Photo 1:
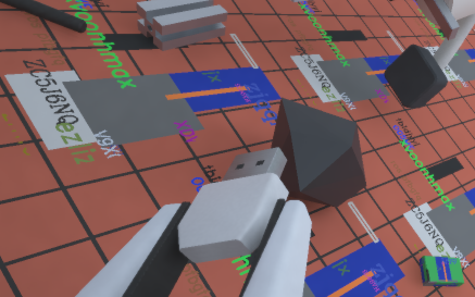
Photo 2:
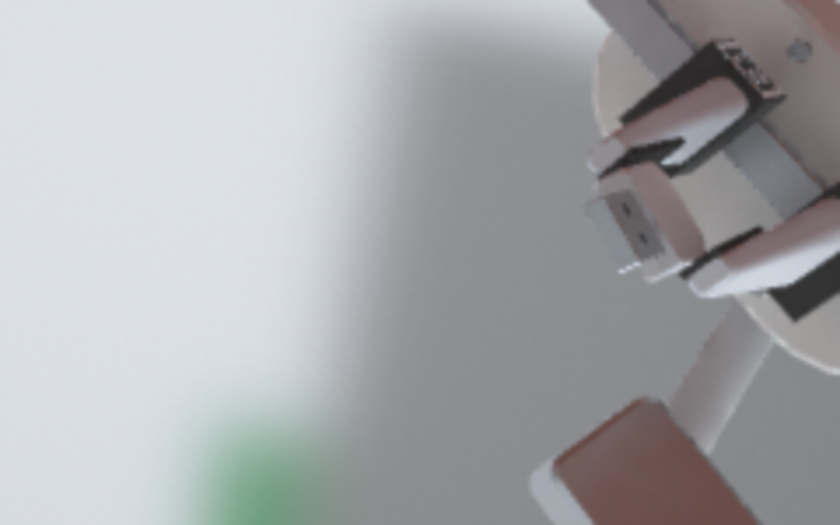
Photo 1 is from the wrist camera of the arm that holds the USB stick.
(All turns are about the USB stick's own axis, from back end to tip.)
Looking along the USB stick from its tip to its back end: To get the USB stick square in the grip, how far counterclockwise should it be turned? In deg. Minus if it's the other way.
11
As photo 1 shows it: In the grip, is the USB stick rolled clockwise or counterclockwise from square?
counterclockwise
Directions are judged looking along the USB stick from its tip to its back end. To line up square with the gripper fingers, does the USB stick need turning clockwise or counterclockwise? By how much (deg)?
11° counterclockwise
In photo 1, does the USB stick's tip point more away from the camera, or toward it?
away
